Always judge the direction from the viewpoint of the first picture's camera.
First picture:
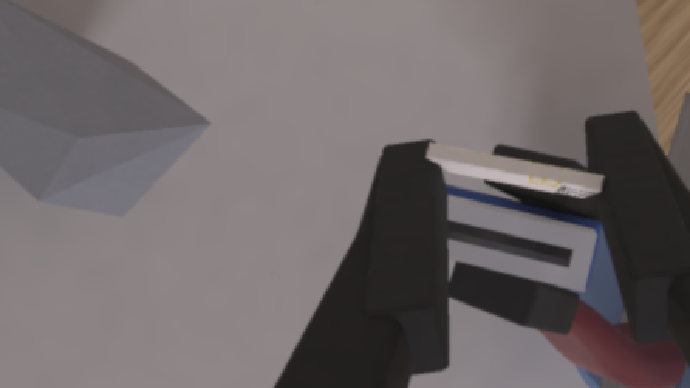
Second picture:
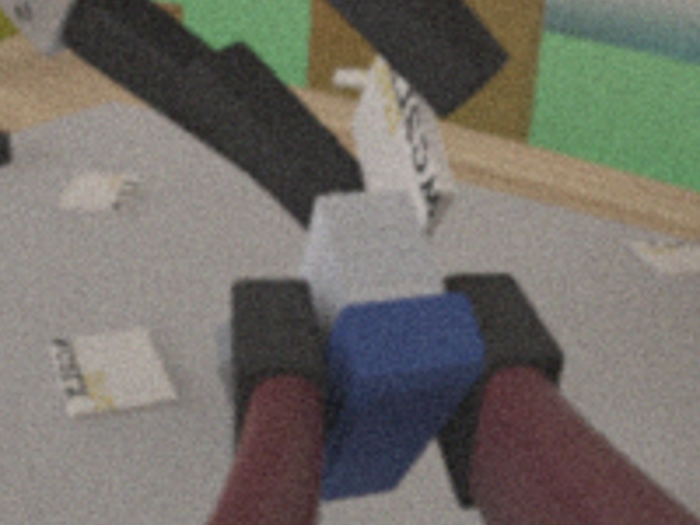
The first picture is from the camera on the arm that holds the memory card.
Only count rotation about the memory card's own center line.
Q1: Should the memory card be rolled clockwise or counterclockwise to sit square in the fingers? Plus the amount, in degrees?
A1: 19° counterclockwise
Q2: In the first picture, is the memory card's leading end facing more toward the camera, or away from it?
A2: away
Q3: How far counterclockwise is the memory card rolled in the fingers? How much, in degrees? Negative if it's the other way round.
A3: -19
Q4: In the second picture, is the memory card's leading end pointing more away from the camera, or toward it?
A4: toward
